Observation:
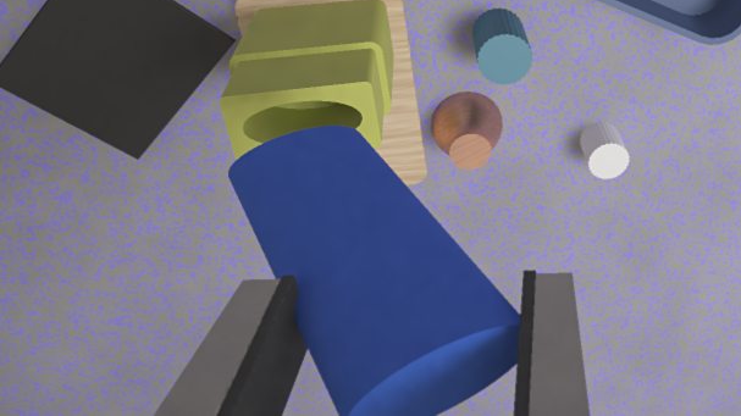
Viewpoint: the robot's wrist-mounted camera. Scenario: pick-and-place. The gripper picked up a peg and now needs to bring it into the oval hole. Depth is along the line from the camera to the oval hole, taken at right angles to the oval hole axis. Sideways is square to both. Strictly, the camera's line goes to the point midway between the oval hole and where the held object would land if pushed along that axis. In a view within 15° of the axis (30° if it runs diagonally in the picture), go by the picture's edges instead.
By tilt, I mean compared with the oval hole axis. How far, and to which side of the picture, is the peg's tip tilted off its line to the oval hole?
19.5° to the left
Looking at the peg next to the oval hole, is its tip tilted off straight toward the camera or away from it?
Its tip is tilted off away from the camera.
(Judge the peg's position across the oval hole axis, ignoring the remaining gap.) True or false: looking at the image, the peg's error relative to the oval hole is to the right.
True
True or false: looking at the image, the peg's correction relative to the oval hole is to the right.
False
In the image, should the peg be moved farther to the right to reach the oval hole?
No
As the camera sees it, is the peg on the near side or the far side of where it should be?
the near side
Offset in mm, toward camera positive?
12 mm
